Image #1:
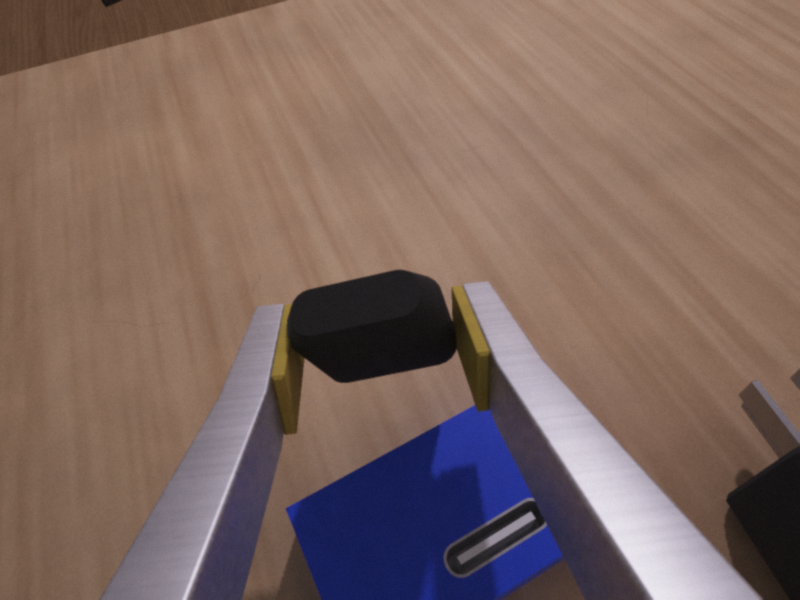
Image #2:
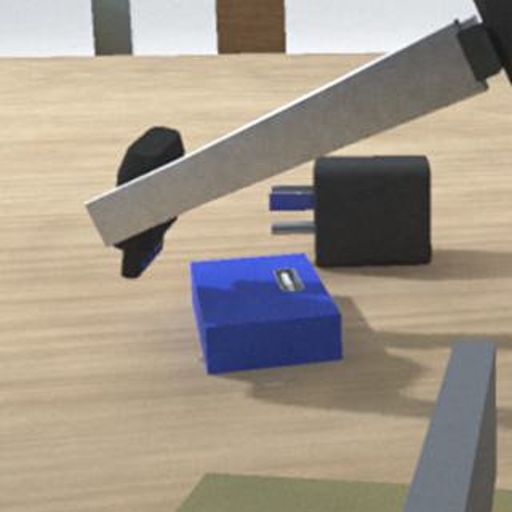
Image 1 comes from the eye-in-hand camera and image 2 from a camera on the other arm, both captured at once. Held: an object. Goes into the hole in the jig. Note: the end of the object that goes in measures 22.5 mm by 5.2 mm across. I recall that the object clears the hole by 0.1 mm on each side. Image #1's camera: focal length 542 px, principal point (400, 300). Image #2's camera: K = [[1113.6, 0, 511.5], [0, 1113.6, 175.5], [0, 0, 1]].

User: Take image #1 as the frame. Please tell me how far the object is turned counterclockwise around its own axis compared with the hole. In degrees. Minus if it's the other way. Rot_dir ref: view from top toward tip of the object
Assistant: -22

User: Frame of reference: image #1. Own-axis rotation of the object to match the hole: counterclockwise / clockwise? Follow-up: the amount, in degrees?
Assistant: counterclockwise, 22°

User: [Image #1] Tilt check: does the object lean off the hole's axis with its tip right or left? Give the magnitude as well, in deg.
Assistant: right, 7°

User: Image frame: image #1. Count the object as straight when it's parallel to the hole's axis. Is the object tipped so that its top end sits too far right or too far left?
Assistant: left

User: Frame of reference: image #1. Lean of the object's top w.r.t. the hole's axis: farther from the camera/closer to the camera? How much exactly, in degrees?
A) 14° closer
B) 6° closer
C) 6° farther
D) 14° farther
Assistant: A

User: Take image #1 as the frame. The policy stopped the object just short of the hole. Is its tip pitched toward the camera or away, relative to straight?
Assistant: Its tip is pitched away from the camera.

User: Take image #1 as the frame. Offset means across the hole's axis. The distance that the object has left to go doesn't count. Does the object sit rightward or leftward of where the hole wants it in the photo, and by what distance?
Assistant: Leftward, 21.0 mm

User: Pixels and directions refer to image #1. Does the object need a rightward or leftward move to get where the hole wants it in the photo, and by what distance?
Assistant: Rightward, 21.0 mm

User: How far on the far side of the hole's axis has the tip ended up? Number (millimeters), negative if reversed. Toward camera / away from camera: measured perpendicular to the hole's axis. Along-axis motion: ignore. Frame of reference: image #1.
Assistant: 35.0

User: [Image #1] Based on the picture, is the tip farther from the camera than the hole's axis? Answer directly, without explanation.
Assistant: yes
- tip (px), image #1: (399, 361)
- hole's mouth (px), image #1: (497, 536)
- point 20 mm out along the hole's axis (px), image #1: (506, 510)
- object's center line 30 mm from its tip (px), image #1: (365, 317)
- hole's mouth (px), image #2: (288, 279)
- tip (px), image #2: (142, 261)
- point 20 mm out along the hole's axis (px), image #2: (286, 214)
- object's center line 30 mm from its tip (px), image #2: (152, 165)
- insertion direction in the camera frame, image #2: [-0.01, 0.98, 0.20]
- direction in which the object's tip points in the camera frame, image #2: [-0.21, 0.91, 0.36]
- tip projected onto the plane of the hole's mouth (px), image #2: (144, 291)
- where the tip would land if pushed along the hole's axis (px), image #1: (402, 380)
